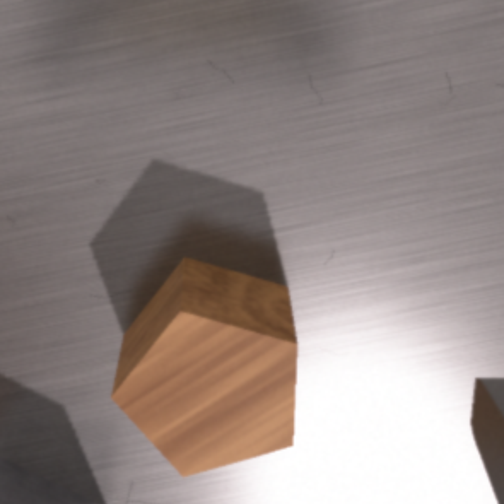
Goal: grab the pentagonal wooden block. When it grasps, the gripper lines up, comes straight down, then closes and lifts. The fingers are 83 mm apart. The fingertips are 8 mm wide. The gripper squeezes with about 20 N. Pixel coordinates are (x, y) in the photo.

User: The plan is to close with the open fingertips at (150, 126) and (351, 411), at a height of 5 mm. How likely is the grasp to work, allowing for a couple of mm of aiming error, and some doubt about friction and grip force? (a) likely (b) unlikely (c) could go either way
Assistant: b
